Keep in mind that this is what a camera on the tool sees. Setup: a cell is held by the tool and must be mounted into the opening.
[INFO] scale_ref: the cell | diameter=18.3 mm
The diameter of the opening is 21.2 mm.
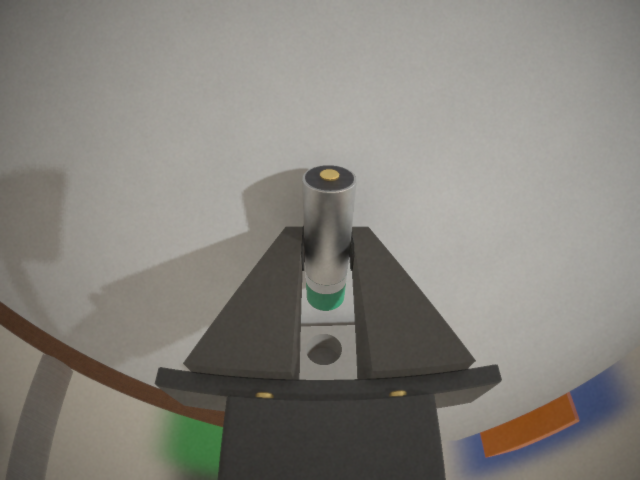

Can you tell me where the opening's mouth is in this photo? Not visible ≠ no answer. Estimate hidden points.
[323, 349]
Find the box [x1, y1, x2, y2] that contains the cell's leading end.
[306, 281, 344, 311]
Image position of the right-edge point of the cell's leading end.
[344, 296]
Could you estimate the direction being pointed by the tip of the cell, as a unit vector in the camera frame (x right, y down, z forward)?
[-0.01, 0.74, 0.68]
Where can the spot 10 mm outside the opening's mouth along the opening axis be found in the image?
[324, 340]
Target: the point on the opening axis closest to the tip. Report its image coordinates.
[324, 306]
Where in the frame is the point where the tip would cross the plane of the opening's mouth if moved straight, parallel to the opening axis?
[324, 340]
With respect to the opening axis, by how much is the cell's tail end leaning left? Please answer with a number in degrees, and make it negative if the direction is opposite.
-1
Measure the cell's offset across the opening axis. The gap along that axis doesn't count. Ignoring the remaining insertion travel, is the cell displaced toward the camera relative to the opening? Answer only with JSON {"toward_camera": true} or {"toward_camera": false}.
{"toward_camera": false}
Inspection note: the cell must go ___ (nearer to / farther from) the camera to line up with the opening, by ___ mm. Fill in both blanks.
Nearer to, 6.2 mm
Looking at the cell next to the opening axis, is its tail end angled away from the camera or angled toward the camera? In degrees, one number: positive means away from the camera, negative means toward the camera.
-1
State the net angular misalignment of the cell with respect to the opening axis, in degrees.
1 degree
